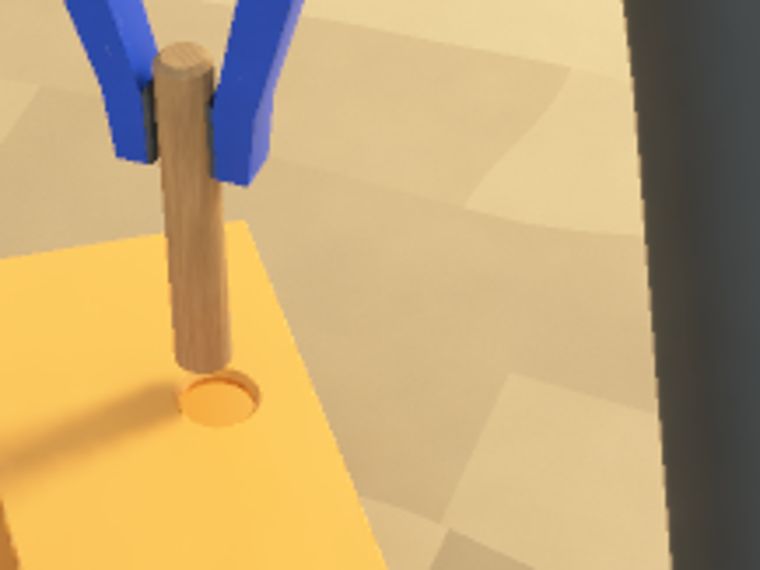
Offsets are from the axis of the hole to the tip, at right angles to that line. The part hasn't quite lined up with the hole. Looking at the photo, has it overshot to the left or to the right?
It has overshot to the left.
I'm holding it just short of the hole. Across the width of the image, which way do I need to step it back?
To the right.
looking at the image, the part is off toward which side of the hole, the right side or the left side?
the left side
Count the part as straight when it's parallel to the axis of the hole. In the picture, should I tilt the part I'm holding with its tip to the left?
Yes
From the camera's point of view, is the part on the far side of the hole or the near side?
The far side
